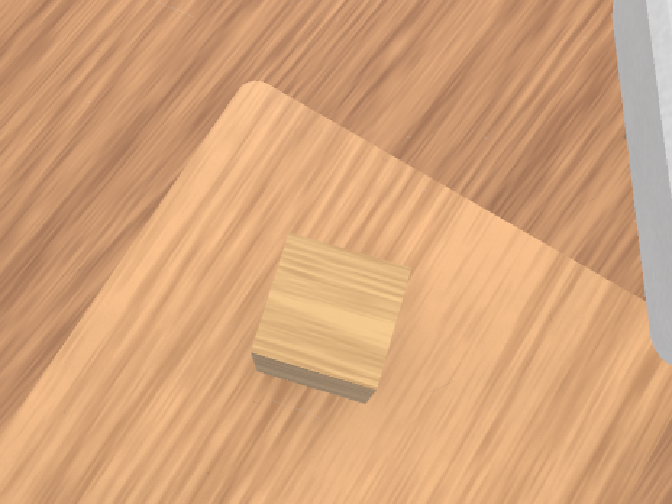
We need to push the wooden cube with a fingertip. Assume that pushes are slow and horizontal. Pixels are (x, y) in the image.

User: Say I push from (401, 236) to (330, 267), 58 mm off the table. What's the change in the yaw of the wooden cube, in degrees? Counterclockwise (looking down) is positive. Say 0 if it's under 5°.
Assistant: 20
